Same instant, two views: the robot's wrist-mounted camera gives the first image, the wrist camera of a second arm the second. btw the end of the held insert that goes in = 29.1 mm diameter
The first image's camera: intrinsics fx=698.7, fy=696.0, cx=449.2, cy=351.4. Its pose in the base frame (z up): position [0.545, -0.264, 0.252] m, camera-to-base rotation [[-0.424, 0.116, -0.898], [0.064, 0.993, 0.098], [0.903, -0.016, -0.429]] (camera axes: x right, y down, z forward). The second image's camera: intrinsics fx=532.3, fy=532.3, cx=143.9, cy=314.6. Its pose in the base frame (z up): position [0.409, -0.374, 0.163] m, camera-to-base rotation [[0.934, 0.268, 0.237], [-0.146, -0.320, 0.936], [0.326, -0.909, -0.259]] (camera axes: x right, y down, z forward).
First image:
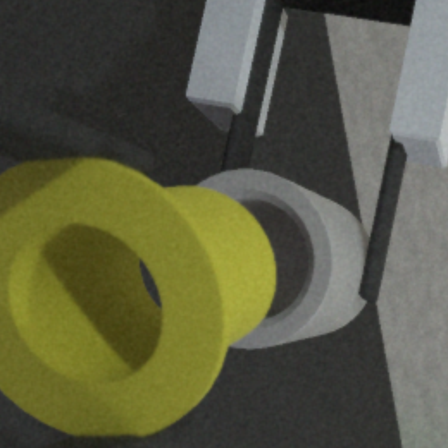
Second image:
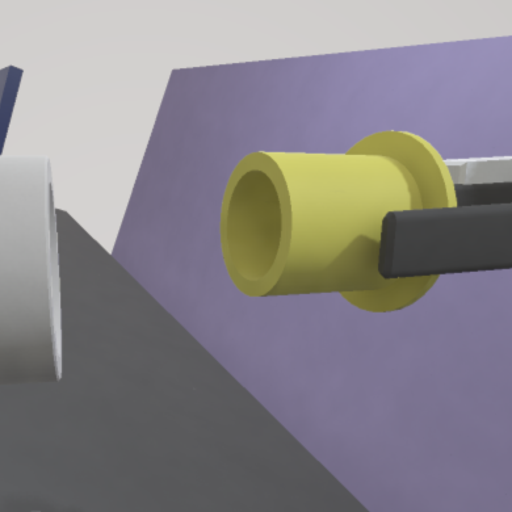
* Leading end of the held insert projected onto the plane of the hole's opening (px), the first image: [274, 273]
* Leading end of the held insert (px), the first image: [197, 268]
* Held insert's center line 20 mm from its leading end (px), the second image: [334, 224]
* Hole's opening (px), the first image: [245, 260]
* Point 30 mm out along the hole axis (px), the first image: [185, 253]
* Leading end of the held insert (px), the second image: [251, 226]
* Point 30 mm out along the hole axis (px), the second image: [207, 264]

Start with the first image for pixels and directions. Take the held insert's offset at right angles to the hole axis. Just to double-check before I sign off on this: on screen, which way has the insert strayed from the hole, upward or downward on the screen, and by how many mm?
Downward, 2.6 mm

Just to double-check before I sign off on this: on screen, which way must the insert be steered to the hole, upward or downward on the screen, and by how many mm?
Upward, 2.6 mm

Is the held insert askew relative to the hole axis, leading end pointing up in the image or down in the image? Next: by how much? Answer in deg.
Up, 11 degrees

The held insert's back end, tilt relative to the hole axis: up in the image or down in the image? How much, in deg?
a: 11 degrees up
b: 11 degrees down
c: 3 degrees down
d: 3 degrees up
b
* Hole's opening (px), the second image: [55, 270]
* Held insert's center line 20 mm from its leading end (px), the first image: [135, 289]
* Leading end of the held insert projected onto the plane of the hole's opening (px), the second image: [53, 231]
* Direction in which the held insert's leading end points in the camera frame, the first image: [0.13, -0.27, 0.95]
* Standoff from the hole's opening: 39.9 mm

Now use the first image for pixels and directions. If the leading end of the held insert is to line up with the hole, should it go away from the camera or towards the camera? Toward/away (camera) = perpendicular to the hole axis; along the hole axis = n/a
Away

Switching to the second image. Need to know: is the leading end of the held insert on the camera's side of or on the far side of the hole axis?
Far side

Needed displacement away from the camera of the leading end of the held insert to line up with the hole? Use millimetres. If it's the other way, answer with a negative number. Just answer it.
-2.2
